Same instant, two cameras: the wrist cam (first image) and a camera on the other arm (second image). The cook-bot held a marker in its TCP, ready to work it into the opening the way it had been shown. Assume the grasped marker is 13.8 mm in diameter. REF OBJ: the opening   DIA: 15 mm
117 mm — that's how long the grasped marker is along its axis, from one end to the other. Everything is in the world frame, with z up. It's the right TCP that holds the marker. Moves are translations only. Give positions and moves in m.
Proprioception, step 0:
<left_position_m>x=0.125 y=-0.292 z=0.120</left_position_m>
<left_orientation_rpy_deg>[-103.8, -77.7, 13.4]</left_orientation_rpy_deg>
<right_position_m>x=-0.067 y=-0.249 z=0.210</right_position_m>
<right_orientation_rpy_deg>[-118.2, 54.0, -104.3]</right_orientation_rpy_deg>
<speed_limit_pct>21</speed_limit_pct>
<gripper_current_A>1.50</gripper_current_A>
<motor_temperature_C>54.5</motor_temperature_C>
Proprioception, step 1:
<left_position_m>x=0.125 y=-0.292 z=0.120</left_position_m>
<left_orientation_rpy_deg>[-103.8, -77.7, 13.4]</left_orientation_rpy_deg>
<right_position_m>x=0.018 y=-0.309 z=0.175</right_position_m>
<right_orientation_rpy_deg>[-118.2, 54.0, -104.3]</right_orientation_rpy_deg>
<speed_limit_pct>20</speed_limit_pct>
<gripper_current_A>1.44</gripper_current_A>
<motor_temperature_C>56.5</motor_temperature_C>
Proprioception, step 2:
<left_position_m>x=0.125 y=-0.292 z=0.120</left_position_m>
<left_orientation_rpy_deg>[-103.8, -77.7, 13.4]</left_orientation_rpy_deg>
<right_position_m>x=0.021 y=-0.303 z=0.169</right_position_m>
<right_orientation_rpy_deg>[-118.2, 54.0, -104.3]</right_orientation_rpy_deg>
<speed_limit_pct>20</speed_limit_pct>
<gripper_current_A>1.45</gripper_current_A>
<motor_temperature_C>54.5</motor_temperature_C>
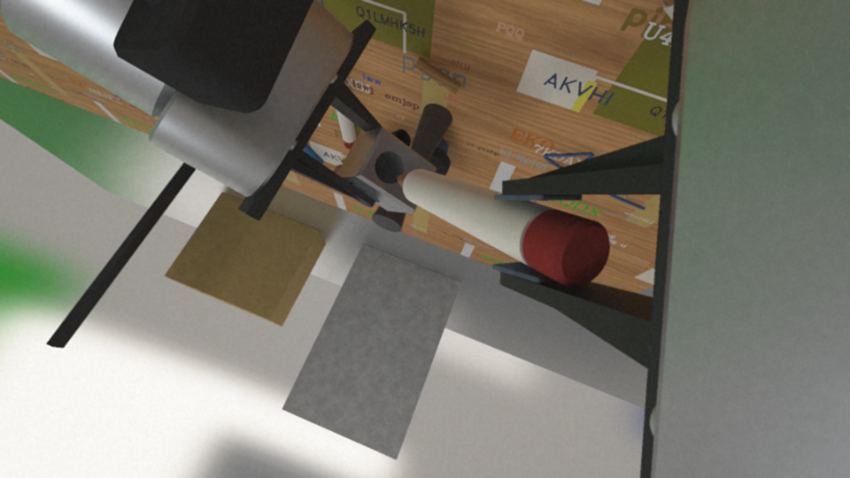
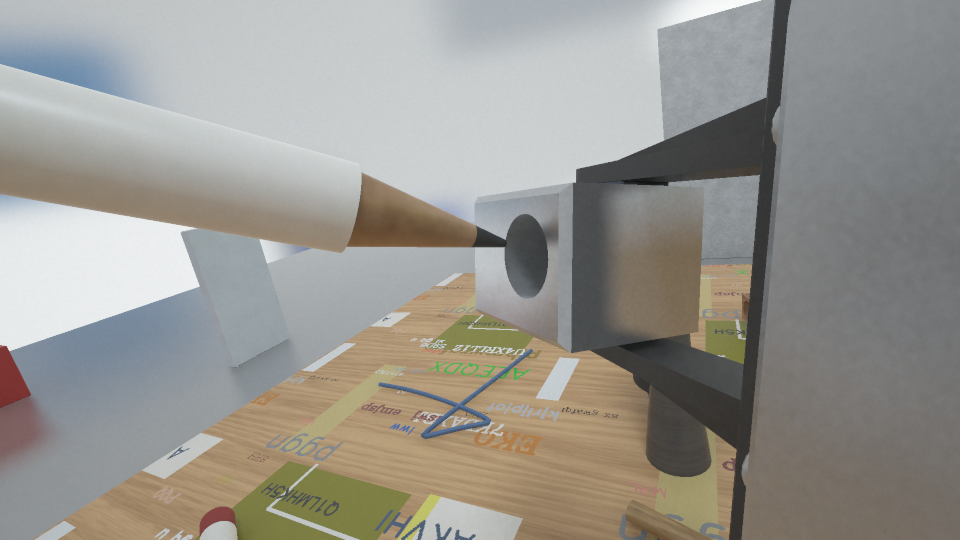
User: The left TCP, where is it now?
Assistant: x=0.125 y=-0.292 z=0.120
